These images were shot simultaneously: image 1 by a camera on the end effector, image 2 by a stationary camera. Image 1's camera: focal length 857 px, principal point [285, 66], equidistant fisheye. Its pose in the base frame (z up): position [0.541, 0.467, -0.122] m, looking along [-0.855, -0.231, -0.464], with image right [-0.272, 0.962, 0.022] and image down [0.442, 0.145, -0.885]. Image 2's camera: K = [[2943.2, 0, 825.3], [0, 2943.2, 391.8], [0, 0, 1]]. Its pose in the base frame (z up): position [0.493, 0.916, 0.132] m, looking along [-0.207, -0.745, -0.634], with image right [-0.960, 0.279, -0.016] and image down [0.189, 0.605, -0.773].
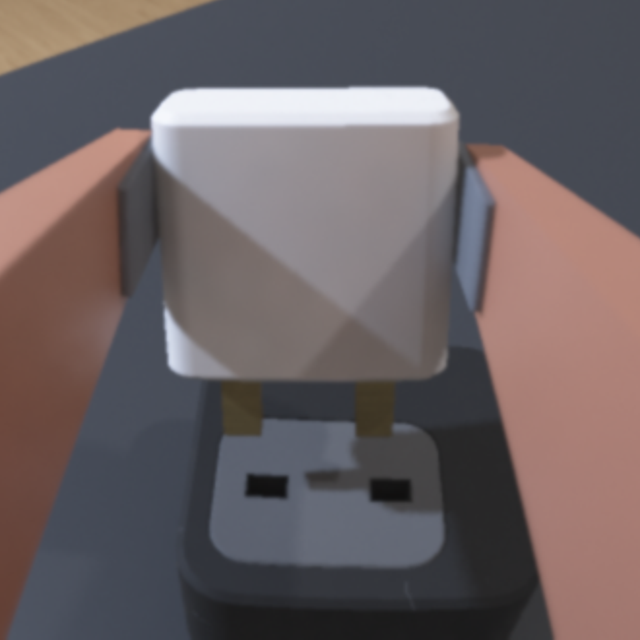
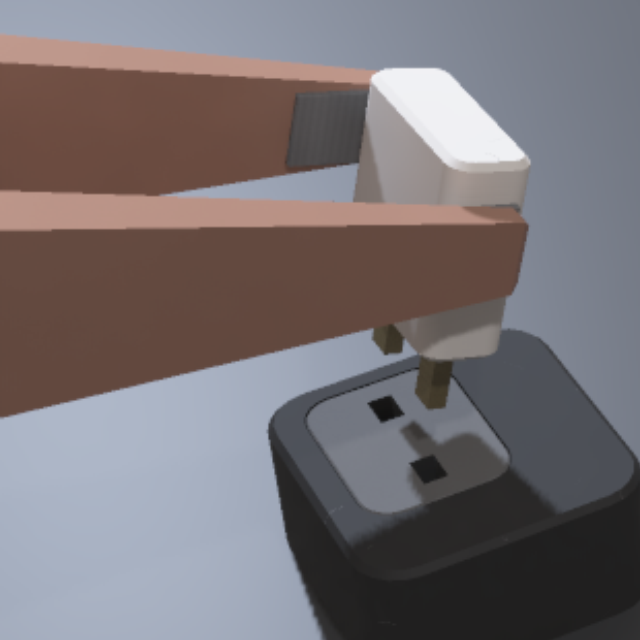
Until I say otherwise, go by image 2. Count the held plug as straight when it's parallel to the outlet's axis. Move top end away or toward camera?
toward
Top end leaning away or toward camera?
away
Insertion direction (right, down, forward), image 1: [-0.02, 0.89, 0.46]
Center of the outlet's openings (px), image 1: [328, 488]
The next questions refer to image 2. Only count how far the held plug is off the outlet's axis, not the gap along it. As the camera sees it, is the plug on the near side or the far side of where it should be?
the far side
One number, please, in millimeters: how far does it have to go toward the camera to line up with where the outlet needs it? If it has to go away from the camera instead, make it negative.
+5 mm
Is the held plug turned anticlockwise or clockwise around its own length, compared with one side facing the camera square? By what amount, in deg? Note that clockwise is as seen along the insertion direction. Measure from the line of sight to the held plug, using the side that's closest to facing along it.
28 deg anticlockwise
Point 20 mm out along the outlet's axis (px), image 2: [396, 361]
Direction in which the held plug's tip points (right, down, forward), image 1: [0.02, 0.98, 0.19]
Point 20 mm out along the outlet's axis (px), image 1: [336, 421]
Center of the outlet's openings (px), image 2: [407, 438]
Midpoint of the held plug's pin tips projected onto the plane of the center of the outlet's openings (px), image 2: [414, 421]
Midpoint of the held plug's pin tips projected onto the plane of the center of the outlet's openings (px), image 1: [305, 473]
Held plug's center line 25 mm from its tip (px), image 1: [307, 304]
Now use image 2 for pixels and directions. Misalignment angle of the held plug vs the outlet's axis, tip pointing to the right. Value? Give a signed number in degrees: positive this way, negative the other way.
-15
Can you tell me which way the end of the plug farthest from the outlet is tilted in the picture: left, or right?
Right
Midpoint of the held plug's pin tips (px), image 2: [407, 374]
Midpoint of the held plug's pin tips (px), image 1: [308, 432]
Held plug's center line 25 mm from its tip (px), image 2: [425, 265]
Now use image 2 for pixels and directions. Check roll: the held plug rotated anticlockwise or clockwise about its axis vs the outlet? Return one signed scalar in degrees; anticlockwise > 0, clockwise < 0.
0
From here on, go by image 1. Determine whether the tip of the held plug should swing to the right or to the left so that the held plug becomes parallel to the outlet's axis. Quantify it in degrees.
4 deg left
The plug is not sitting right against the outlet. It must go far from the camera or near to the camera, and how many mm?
Near to the camera, by 3 mm.
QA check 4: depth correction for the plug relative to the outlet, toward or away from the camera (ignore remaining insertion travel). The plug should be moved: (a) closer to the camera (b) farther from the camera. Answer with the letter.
a
